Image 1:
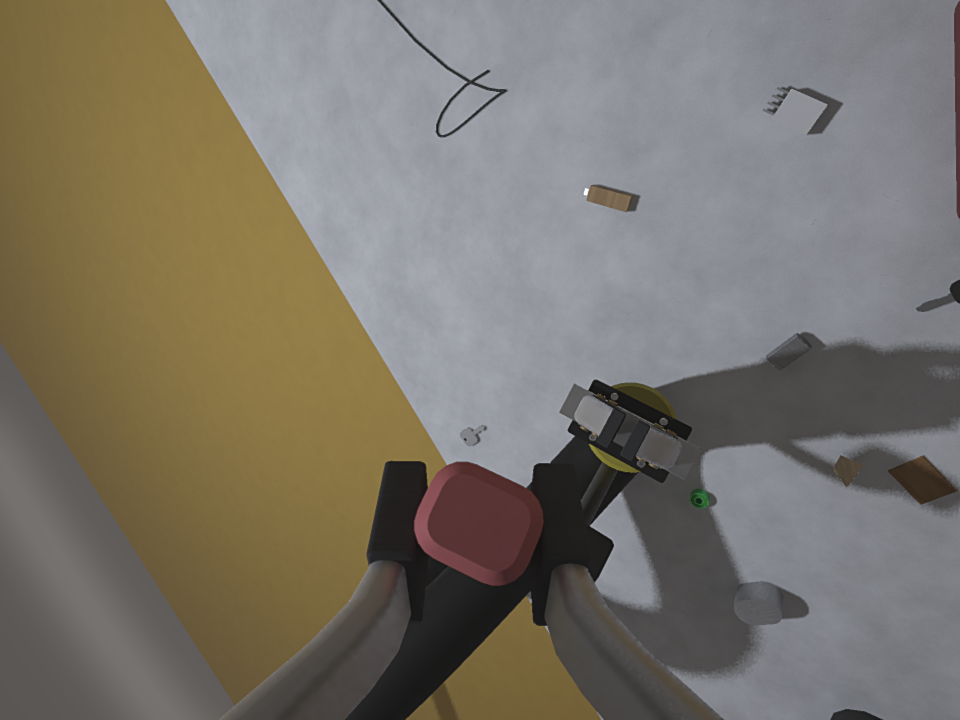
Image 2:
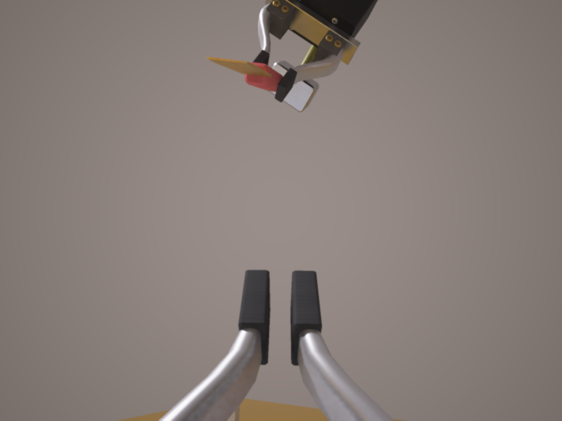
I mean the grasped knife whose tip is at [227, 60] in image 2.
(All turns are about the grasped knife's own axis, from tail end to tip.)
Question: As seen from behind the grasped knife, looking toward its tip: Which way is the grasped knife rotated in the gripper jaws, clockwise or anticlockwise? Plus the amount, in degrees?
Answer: 24° clockwise

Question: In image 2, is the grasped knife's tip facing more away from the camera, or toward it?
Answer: Toward
